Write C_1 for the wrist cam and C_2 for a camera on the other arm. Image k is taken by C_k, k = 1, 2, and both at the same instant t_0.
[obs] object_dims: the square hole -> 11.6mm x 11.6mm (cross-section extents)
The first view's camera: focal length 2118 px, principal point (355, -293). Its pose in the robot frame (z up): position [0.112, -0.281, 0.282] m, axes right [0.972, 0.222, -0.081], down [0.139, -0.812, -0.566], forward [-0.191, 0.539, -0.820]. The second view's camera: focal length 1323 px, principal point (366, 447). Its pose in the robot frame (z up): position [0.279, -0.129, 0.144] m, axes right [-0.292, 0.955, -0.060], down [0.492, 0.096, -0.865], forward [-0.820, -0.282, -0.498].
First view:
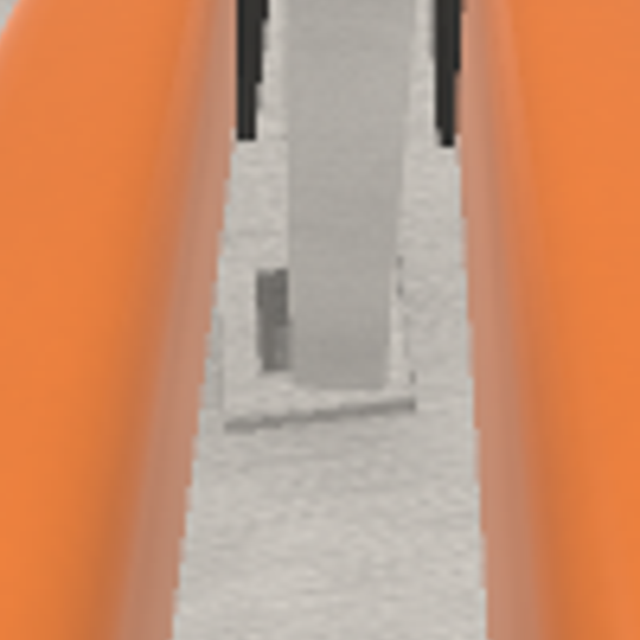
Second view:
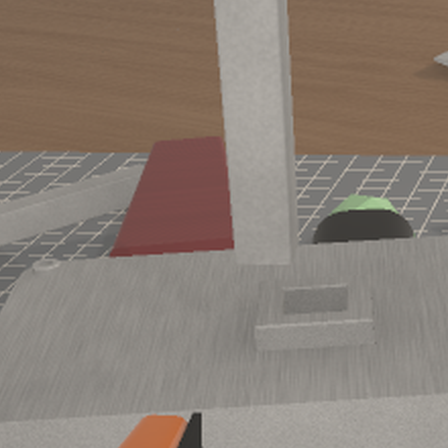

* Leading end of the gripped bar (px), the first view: (339, 343)
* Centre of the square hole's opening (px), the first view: (309, 315)
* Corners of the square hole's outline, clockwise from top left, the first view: (254, 271), (355, 259), (365, 360), (261, 373)
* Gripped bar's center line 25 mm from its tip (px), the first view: (342, 247)
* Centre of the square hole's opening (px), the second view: (314, 299)
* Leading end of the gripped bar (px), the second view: (267, 251)
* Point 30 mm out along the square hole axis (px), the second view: (300, 138)
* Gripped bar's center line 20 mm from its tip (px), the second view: (260, 143)
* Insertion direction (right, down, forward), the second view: [0.06, 0.87, 0.50]
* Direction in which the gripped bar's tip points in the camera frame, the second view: [0.02, 0.81, 0.58]
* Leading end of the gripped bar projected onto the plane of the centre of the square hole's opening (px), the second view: (273, 310)
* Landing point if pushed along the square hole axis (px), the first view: (348, 375)

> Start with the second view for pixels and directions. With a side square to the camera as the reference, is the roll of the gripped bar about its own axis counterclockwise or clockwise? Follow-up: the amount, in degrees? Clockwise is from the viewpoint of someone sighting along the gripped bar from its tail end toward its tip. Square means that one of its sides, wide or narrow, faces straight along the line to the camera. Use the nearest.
11° clockwise

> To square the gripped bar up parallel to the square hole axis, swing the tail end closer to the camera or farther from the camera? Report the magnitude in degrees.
6° farther

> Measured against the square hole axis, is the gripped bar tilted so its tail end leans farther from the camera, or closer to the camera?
Closer

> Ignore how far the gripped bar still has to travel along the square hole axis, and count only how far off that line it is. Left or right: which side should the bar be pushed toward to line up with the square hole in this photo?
right

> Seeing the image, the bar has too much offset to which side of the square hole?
The left

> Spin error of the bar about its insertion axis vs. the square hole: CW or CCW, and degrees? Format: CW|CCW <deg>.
CW 7

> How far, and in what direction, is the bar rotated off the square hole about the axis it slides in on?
7 degrees clockwise

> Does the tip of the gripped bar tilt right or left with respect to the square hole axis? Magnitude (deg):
2° left

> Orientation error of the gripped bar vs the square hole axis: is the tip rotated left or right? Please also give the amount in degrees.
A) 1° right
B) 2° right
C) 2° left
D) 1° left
C

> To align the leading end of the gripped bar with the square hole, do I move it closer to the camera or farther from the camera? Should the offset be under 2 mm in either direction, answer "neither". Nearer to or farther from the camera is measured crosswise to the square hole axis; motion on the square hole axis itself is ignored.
Farther

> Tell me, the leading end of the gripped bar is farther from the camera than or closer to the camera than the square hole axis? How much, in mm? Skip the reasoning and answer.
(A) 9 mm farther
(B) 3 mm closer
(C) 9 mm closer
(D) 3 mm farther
B
